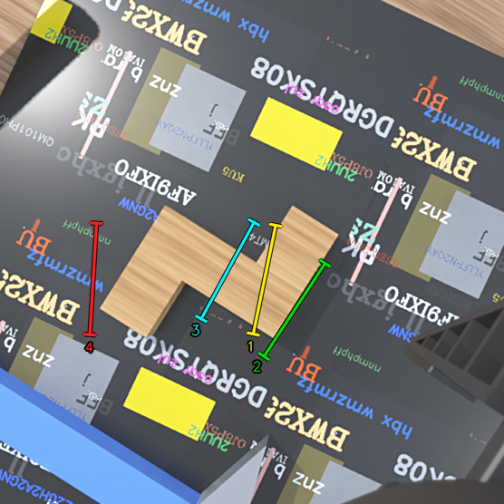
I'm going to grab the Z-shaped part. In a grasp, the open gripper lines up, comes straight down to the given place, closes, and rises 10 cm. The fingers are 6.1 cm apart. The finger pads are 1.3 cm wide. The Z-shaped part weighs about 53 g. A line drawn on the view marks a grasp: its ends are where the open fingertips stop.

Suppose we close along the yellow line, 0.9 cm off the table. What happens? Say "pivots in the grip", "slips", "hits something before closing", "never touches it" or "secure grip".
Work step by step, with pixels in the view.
Open fingertips: (253, 333) and (275, 225)
Way in: a finger hits the Z-shaped part at (286, 223).
Answer: hits something before closing
